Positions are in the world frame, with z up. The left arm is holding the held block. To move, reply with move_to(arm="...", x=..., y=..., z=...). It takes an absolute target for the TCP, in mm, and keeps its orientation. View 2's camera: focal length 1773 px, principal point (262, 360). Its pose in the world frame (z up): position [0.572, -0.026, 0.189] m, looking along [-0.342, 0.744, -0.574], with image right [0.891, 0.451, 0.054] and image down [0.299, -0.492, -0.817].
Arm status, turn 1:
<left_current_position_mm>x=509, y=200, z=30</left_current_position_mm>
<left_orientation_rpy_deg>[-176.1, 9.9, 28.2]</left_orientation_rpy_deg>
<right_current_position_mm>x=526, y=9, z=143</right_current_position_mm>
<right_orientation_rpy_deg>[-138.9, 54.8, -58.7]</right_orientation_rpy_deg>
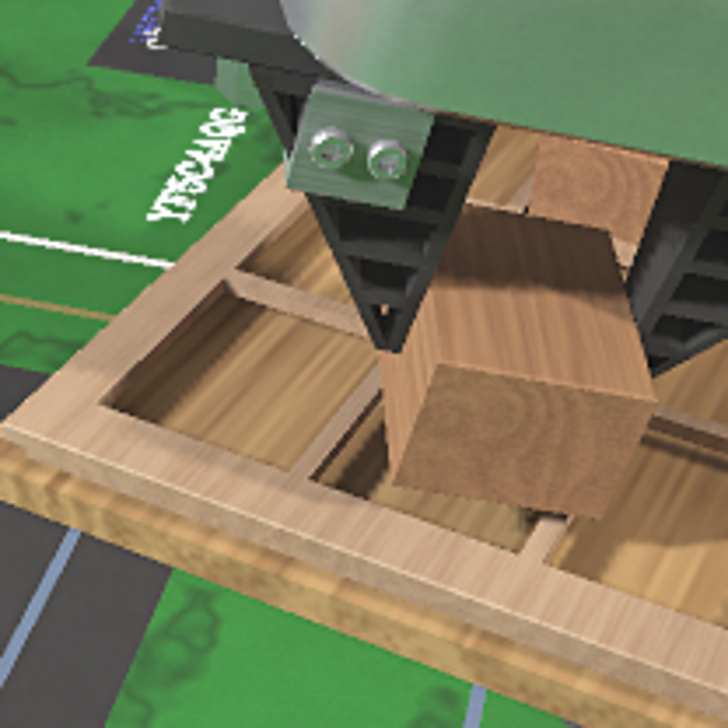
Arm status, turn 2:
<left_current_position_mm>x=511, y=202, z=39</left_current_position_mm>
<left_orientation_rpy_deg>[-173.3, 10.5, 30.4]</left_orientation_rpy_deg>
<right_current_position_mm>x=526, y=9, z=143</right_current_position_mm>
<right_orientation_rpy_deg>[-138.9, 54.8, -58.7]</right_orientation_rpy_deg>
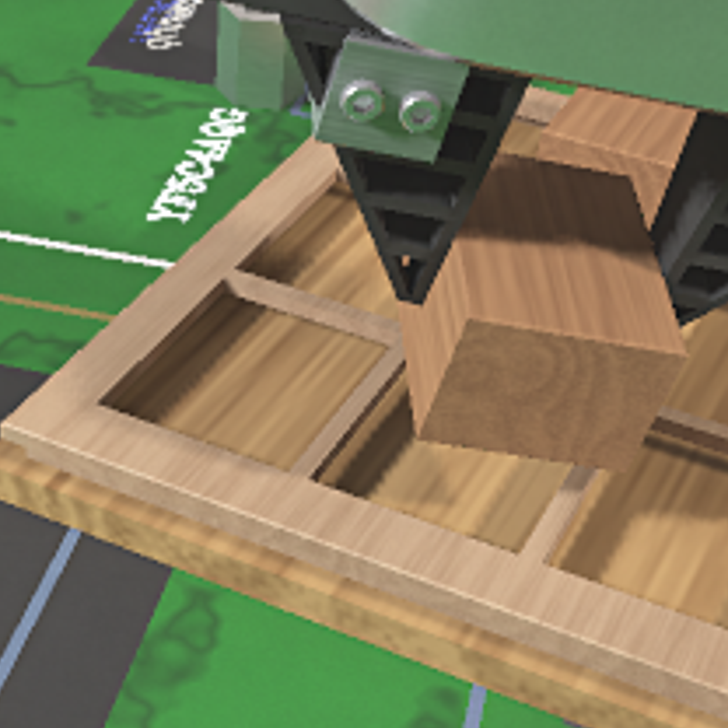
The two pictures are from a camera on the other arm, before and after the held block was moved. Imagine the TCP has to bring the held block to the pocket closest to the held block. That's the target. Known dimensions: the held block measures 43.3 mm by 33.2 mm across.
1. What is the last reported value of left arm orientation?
[-173.3, 10.5, 30.4]
